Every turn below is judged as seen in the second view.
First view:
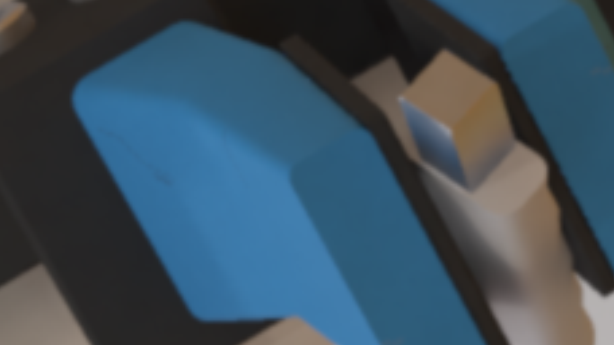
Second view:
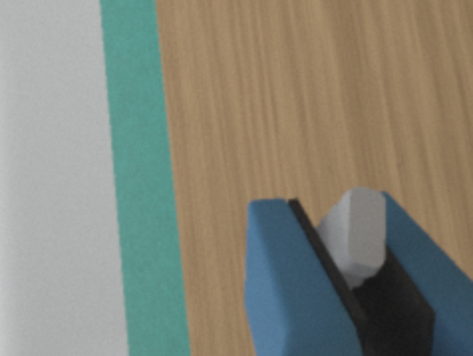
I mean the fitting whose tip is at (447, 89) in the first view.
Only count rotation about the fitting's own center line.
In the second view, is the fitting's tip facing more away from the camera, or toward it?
Away

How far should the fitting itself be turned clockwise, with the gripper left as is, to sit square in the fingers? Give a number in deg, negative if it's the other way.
-18.8
